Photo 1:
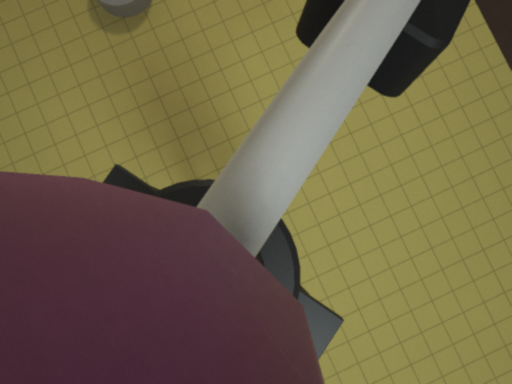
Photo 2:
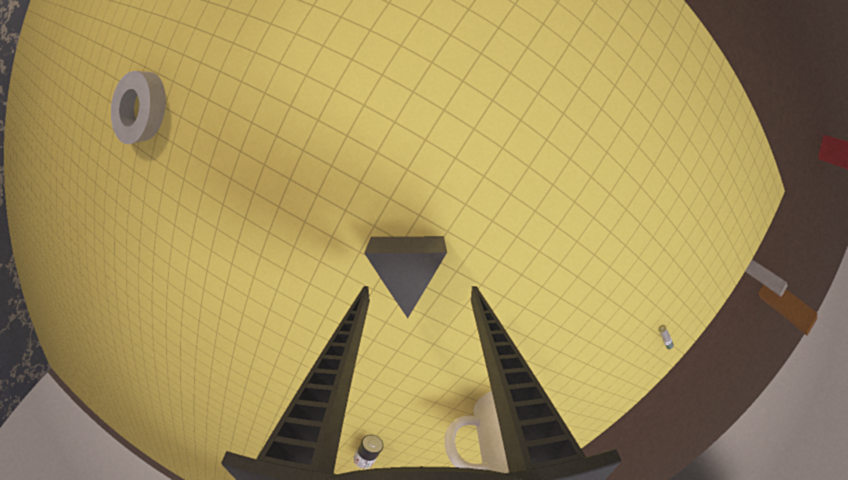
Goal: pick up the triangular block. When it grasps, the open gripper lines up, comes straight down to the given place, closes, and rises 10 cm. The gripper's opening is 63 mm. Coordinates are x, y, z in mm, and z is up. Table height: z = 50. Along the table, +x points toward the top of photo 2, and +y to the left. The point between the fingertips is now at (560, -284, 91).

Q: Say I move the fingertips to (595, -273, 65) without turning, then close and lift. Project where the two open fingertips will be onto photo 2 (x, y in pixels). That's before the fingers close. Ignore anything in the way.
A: (354, 225) and (451, 225)

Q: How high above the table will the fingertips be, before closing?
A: 15 mm

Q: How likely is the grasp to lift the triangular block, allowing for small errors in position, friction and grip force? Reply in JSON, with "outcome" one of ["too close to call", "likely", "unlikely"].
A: {"outcome": "unlikely"}

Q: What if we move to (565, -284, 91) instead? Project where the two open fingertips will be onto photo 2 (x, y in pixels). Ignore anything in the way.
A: (368, 286) and (471, 285)

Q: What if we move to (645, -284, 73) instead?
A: (364, 148) and (472, 148)

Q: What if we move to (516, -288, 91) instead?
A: (380, 346) and (471, 345)

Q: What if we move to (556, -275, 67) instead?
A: (361, 279) and (452, 279)

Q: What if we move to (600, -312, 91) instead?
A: (412, 232) and (521, 232)

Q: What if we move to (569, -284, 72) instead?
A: (372, 266) and (467, 266)

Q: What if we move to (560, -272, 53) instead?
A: (359, 266) and (446, 266)
